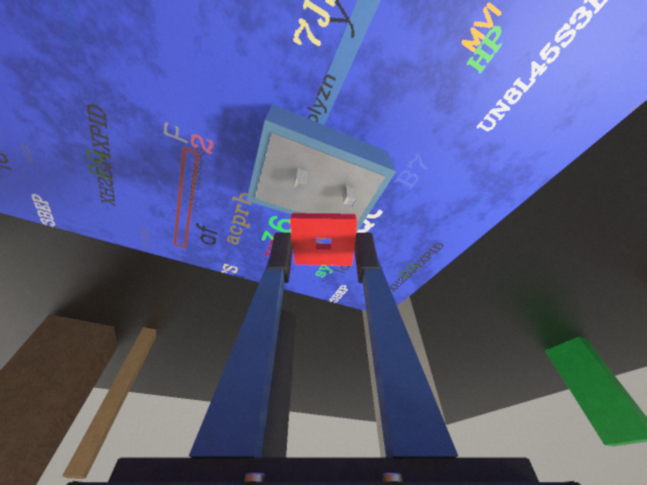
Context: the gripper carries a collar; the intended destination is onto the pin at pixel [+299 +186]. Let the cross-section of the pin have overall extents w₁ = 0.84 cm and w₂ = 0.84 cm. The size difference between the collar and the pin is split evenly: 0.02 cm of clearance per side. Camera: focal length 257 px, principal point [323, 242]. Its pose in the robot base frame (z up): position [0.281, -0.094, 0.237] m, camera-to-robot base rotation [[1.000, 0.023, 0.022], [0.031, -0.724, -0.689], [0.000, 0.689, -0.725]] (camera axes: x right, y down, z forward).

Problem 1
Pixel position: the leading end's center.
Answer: [323, 237]
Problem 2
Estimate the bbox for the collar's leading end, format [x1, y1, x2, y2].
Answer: [290, 212, 356, 259]
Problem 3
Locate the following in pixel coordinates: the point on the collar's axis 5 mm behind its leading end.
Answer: [323, 243]
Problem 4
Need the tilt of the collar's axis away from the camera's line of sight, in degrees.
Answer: 41
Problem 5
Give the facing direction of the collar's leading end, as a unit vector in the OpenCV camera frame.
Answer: [0.02, -0.67, 0.74]
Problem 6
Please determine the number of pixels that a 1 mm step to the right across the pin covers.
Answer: 1.3
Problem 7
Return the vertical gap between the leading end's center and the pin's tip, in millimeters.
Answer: 63
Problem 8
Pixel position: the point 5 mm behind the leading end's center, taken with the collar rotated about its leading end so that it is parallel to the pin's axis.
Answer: [323, 243]
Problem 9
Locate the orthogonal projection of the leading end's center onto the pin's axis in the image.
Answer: [292, 242]
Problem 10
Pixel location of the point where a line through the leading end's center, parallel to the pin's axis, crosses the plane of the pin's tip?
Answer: [323, 182]
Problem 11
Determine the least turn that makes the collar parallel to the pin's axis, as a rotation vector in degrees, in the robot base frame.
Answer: [1, 1, 0]
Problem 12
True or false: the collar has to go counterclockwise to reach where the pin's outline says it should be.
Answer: False.
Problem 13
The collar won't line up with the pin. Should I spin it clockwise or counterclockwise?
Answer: Spin it 22° clockwise.
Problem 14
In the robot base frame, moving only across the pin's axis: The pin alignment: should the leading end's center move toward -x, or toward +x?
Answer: -x
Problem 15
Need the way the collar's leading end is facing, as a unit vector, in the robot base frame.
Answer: [0.03, -0.02, -1.00]
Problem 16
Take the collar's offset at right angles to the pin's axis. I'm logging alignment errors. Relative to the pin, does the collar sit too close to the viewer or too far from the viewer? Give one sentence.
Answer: It sits too close to the viewer.
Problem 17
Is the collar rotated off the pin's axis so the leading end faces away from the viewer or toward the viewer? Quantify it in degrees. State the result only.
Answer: 1° away
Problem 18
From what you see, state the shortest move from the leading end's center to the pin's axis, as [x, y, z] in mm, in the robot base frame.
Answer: [-18.4, -4.1, 0.0]
